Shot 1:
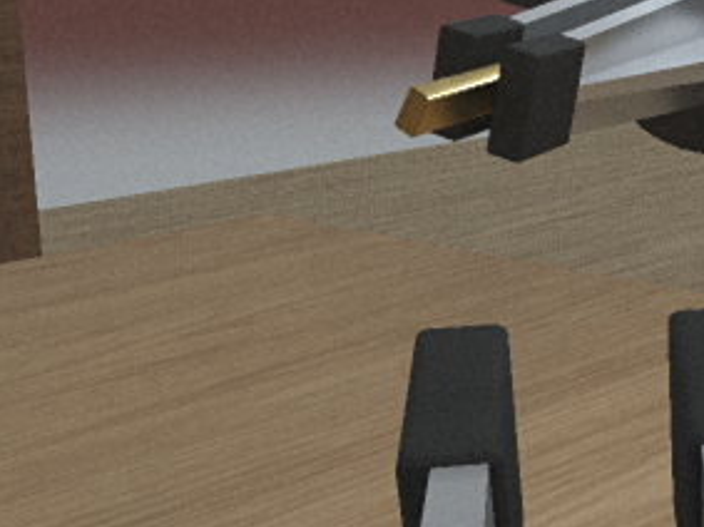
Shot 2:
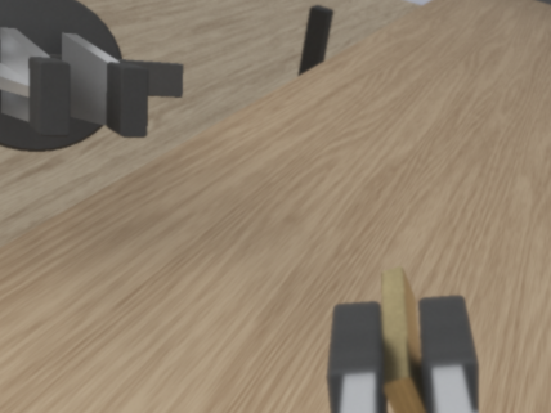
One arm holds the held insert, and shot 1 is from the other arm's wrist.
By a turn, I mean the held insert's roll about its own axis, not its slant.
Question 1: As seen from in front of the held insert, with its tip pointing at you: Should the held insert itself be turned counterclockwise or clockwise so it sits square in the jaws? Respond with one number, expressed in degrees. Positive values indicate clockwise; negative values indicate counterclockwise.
-17
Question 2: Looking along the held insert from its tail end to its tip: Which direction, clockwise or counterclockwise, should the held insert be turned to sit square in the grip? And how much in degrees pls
17 degrees clockwise
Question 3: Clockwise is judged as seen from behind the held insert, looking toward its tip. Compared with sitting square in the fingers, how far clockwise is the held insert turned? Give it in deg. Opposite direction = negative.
-17
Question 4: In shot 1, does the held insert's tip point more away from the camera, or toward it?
toward
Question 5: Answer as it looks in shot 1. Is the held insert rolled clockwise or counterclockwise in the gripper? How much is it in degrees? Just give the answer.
17 degrees clockwise
